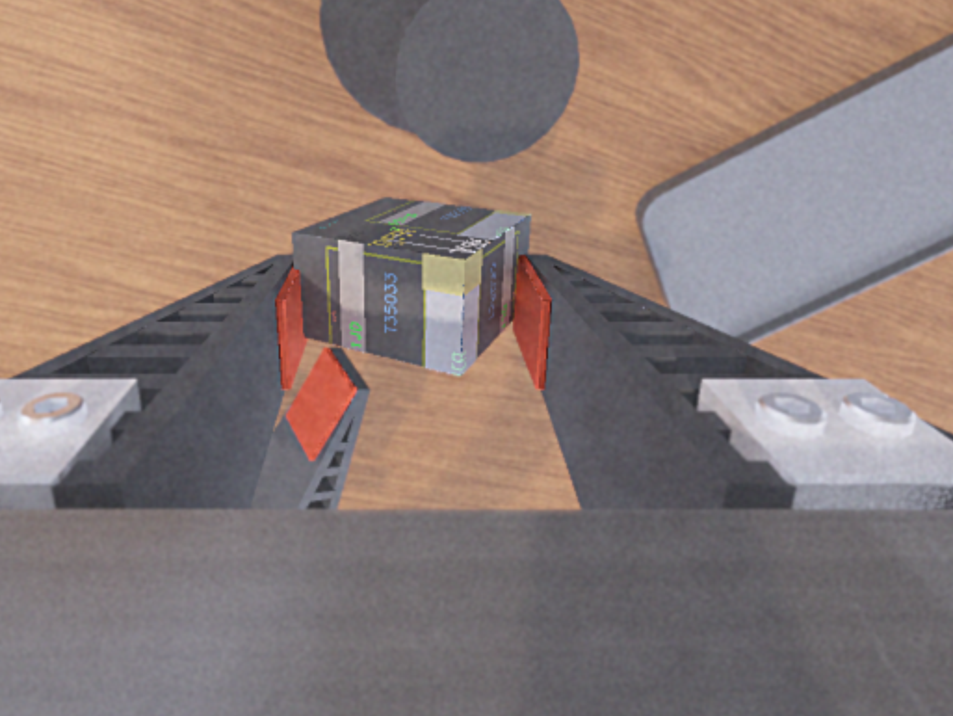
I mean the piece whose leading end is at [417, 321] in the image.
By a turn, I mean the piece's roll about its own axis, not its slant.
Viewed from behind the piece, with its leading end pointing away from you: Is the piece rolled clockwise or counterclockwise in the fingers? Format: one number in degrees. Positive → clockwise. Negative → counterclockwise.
+28
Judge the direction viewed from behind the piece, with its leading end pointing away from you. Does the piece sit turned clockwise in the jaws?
Yes
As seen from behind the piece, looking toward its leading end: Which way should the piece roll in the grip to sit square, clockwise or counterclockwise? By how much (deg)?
28° counterclockwise
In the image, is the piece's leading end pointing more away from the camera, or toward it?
Away
